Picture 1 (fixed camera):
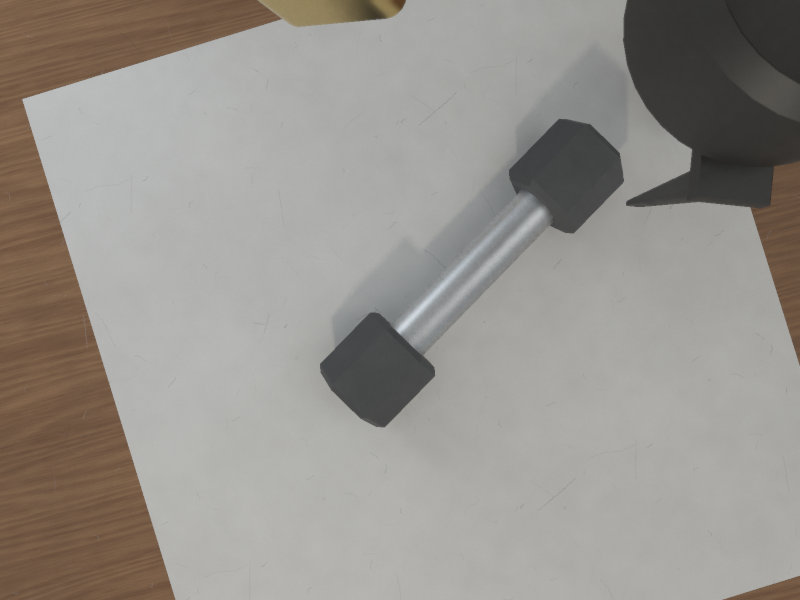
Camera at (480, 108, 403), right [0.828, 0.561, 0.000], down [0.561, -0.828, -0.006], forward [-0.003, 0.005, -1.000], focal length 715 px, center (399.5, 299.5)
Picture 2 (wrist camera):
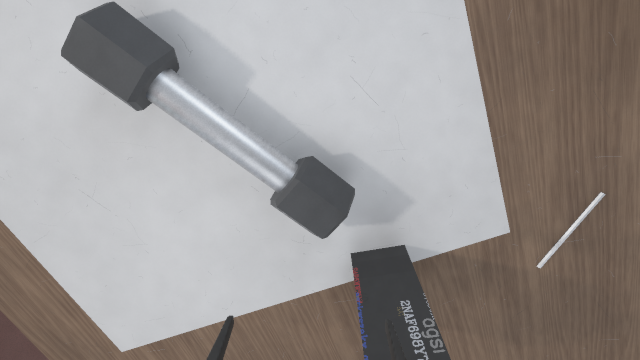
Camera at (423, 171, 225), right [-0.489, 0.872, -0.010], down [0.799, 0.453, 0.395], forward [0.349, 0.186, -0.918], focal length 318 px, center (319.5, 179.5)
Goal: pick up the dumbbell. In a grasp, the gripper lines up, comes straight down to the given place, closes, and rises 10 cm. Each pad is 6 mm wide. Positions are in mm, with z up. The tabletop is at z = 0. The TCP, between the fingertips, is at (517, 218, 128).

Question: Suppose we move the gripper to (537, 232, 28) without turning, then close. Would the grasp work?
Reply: No

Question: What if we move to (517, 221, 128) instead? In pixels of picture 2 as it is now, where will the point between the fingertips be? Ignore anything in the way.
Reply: (316, 324)

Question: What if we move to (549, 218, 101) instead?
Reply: (281, 319)
